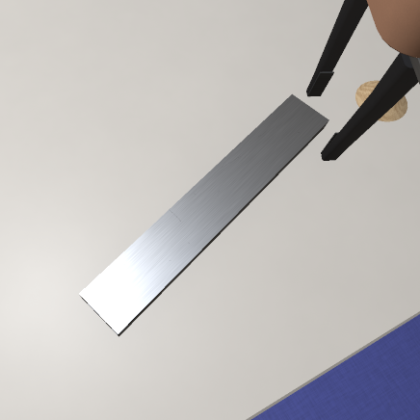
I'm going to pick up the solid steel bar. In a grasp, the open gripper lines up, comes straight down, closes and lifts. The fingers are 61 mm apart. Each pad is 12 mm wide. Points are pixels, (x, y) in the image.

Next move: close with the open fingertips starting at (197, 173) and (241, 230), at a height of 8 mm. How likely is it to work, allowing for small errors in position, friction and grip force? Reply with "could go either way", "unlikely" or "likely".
could go either way
